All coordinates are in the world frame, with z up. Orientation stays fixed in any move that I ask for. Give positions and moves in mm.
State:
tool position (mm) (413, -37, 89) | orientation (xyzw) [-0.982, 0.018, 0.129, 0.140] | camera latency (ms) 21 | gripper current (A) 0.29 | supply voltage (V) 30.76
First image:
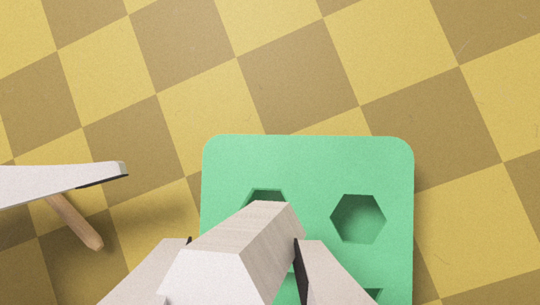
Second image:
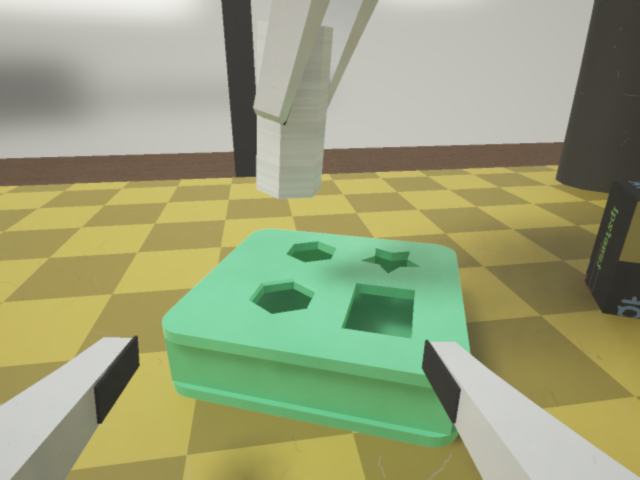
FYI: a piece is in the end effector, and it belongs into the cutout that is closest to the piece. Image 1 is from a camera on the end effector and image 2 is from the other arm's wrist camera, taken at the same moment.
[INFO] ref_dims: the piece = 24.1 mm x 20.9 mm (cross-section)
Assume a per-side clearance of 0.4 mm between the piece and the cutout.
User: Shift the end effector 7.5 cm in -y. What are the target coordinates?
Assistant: (413, -112, 89)
